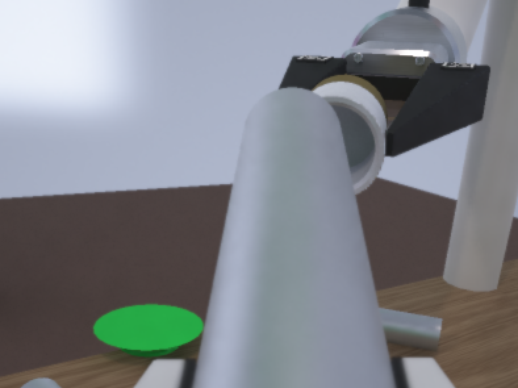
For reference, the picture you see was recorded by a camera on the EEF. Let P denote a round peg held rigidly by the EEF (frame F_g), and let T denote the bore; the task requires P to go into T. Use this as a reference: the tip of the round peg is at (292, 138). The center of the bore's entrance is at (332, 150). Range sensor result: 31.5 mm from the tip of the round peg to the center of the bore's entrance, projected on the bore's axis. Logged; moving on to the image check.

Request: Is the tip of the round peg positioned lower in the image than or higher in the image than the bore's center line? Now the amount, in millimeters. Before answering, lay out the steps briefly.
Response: Tip at (292, 138), bore at (332, 150)
Gap along the axis ≈ 31.5 mm
Pushed straight in, it lands at (306, 117)
Its miss has a component of 32.1 px up in the image
Scale that way ≈ 2.84 px/mm
Offset = 32.1 / 2.84 = 11.3 mm
Final answer: 11.3 mm higher
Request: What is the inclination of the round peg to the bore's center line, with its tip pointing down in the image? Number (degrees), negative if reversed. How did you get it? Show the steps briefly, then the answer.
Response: Tip at (292, 138)
50 mm back along its center line: (293, 210)
If it were straight, that would be at (258, 188)
The difference has a component of 21.4 px down in the image
At about 4.07 px/mm, that's 21.4 / 4.07 = 5.3 mm
Its back end leans asin(5.3 / 50) = 6° that way, so its tip points up in the image
Final answer: -6
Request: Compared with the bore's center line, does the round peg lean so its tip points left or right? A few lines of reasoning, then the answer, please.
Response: Tip at (292, 138)
50 mm back along its center line: (293, 210)
If it were straight, that would be at (258, 188)
The difference has a component of 33.0 px right
At about 4.16 px/mm, that's 33.0 / 4.16 = 7.9 mm
Its back end leans asin(7.9 / 50) = 9° that way, so its tip points left
Final answer: left
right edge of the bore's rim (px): (374, 151)
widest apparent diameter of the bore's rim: 85 px
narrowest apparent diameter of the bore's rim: 83 px
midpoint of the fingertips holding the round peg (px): (294, 369)
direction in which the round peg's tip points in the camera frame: [-0.02, -0.59, 0.81]
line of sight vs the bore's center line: 15 deg
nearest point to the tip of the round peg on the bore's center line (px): (322, 175)
